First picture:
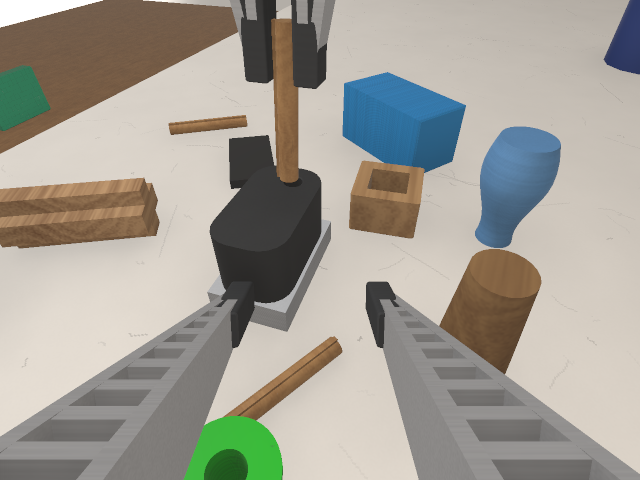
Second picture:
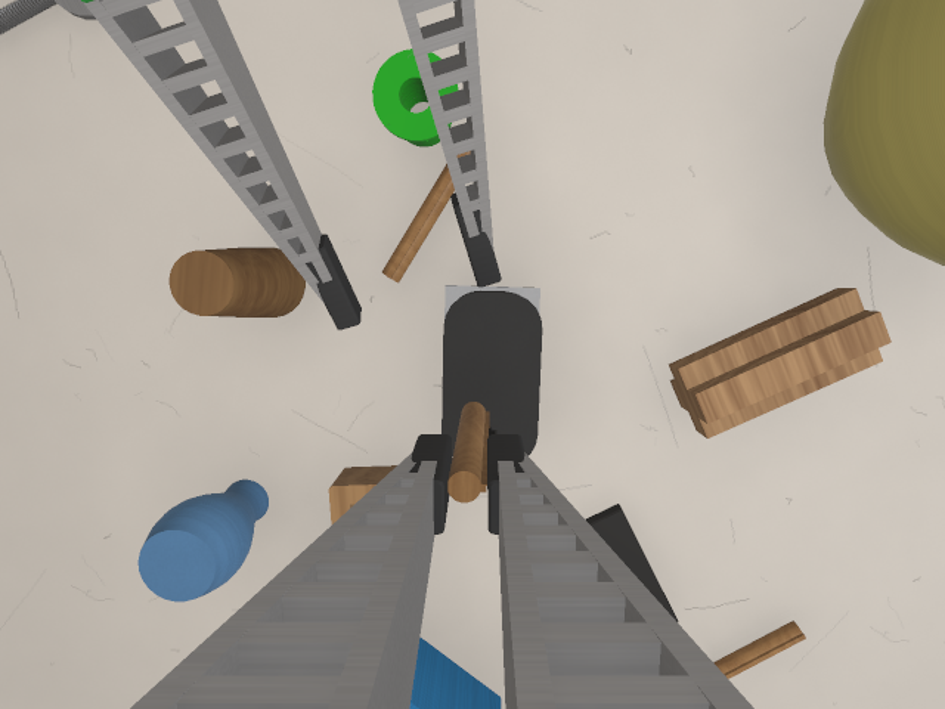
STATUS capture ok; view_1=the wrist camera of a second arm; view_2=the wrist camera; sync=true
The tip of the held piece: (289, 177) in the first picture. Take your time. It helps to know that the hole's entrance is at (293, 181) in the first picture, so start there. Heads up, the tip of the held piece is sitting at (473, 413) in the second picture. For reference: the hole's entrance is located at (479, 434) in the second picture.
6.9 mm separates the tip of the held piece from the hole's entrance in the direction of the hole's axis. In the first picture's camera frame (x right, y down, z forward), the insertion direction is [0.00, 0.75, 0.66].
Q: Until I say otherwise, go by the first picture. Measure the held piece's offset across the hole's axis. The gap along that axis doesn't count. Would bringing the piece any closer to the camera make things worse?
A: Yes
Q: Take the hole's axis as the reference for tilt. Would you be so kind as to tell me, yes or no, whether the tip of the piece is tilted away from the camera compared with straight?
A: No
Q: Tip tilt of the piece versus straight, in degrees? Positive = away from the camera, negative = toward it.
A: -3°
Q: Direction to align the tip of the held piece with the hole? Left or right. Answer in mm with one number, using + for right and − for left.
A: 1.6
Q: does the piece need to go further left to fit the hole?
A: no
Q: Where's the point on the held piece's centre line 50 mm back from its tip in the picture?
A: (286, 33)
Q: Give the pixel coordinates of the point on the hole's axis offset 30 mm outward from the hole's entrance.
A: (289, 110)
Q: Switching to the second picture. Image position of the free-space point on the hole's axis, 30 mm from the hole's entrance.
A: (478, 463)
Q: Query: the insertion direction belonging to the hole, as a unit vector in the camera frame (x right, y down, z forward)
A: [0.00, -0.15, 0.99]
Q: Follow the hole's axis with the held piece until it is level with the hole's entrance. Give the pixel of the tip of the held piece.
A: (474, 408)
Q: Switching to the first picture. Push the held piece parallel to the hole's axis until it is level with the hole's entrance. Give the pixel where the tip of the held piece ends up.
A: (290, 192)
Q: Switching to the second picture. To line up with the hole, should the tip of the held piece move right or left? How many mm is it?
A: right, 1.6 mm
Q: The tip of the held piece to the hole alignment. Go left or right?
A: right
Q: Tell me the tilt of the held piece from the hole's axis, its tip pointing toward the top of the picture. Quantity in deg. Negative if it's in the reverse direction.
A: 4
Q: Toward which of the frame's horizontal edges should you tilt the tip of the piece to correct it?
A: Toward the bottom edge
